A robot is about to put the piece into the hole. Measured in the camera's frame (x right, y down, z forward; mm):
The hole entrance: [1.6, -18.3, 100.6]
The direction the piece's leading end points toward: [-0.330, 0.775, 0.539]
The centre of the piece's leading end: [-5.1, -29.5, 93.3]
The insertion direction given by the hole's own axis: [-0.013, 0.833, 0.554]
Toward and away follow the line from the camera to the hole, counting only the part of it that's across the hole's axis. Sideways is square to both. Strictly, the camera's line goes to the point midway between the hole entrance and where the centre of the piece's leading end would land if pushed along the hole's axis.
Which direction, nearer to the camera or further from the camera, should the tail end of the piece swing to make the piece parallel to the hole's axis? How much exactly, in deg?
Further, 1 degree

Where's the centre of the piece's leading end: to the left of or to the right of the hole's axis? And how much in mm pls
Left, 6.9 mm

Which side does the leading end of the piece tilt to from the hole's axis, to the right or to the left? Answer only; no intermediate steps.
Left
